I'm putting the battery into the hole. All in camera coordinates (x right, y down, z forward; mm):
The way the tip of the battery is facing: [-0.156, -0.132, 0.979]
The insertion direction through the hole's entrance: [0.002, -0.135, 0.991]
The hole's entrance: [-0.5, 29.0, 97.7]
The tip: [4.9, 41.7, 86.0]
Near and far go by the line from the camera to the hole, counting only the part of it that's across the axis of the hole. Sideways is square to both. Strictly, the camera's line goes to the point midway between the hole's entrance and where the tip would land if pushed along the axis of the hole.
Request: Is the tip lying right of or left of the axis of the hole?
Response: right

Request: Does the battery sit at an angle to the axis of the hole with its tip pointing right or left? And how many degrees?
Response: 9° left

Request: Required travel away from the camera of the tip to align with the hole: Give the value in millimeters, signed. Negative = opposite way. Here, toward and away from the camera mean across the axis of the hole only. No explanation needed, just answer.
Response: -11
